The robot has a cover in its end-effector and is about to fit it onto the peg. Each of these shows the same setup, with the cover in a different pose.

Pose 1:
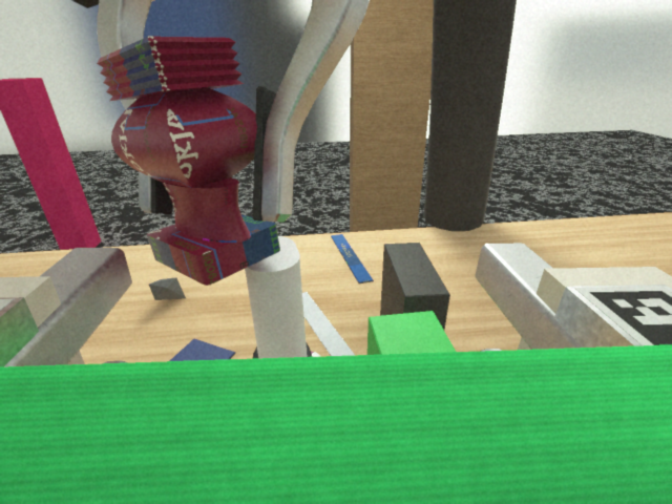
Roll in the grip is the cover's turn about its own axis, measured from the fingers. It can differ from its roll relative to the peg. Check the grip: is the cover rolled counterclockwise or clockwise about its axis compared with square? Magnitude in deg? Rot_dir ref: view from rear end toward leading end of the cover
Clockwise, 15 degrees
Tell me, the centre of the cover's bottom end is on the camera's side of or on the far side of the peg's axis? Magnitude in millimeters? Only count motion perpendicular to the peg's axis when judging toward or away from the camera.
Camera's side, 0.8 mm
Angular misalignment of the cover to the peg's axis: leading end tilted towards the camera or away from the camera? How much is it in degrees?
Towards, 6 degrees
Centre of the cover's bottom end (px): (217, 255)

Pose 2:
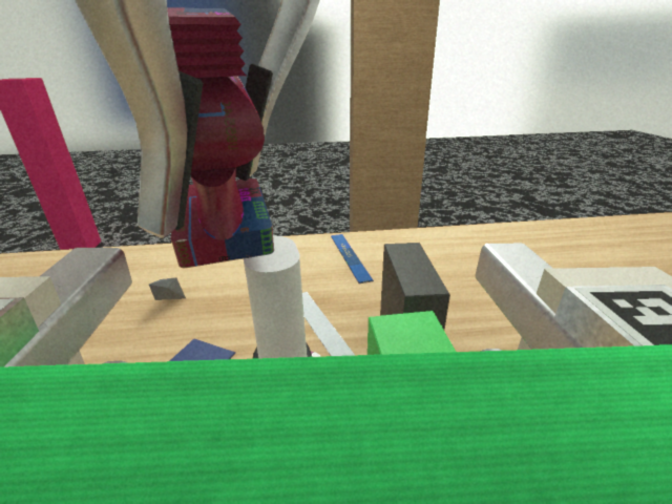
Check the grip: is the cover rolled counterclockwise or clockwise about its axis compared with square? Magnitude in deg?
Counterclockwise, 30 degrees
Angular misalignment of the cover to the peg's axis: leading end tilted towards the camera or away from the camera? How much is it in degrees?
Away, 8 degrees
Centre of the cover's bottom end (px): (224, 230)

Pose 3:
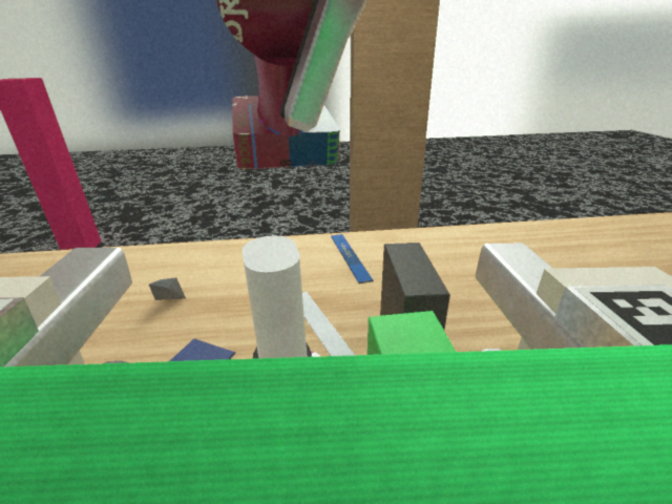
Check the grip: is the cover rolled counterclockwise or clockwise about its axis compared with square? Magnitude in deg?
Clockwise, 4 degrees
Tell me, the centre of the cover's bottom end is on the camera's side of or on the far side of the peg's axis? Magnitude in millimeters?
Far side, 1.5 mm
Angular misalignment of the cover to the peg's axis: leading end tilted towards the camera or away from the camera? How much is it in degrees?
Away, 9 degrees
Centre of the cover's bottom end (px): (283, 143)
